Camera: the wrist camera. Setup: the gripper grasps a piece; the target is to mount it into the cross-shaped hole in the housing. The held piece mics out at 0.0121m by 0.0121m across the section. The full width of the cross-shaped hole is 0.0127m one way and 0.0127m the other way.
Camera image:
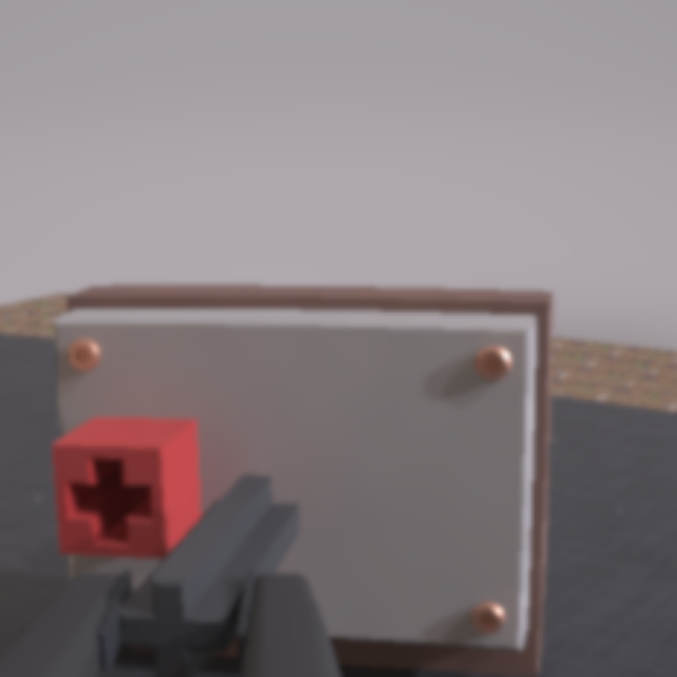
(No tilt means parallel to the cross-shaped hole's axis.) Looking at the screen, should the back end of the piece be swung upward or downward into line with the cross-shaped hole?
downward

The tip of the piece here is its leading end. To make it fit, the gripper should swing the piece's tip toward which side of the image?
Right

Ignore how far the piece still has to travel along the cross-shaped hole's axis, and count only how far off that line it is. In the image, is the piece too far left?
No

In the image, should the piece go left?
Yes

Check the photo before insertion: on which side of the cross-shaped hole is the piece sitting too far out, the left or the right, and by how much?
The right, 23.3 mm
